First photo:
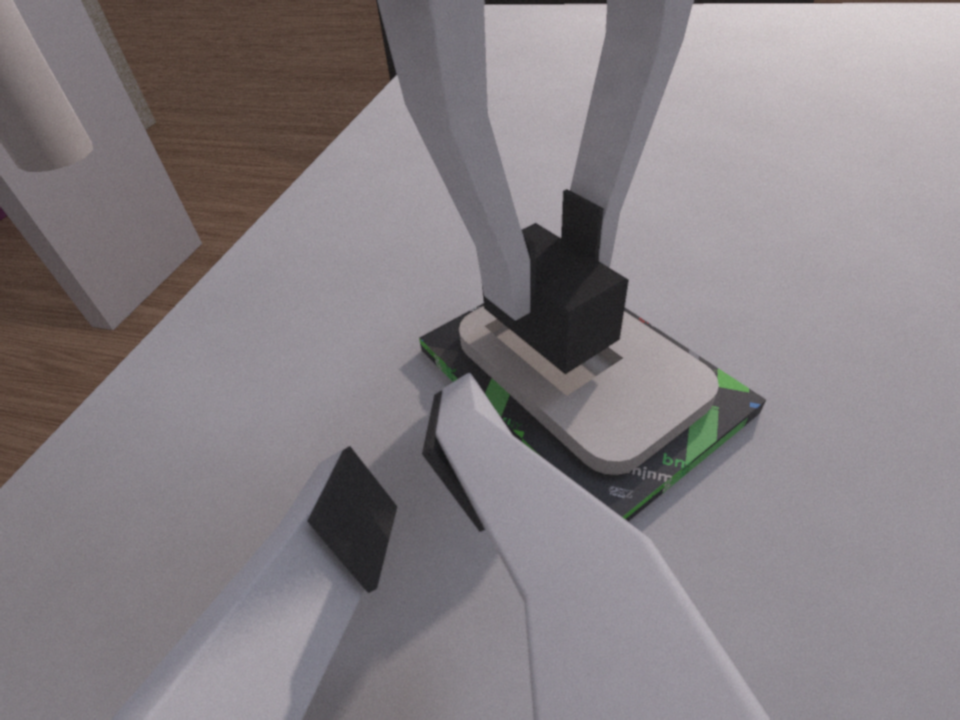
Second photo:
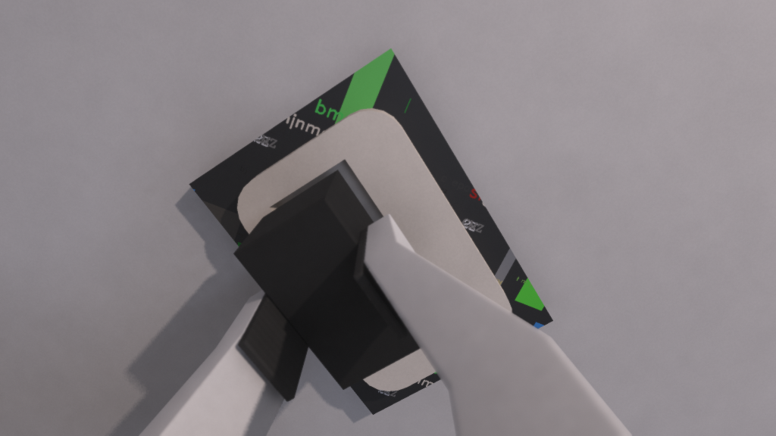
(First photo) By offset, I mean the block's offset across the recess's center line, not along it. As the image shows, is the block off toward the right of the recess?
No
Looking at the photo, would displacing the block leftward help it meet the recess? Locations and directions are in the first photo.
No
